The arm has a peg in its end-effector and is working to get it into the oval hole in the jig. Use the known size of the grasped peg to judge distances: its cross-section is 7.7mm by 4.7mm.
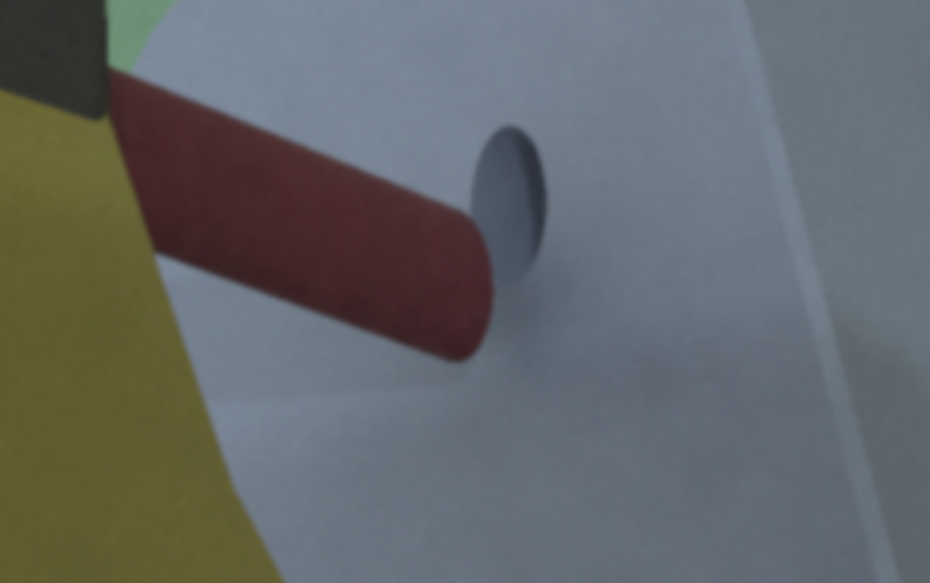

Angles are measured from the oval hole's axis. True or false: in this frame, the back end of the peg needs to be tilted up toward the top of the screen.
False
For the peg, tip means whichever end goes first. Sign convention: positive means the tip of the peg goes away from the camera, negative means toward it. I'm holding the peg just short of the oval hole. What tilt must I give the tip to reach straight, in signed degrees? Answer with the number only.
-5
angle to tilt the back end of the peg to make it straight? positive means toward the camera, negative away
-5°
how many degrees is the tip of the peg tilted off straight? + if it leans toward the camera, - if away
-5°
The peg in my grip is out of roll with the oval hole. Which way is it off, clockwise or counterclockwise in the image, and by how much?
Counterclockwise, by 4°.
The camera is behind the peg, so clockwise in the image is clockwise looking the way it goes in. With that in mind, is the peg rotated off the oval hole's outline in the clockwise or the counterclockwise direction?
It's rotated off in the counterclockwise direction.
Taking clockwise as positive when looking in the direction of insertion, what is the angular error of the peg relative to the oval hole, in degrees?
-4°
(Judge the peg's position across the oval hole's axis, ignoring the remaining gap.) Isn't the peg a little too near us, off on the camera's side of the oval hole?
Yes
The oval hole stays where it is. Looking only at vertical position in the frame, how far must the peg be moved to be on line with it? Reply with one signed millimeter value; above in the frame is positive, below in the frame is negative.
+4.0 mm
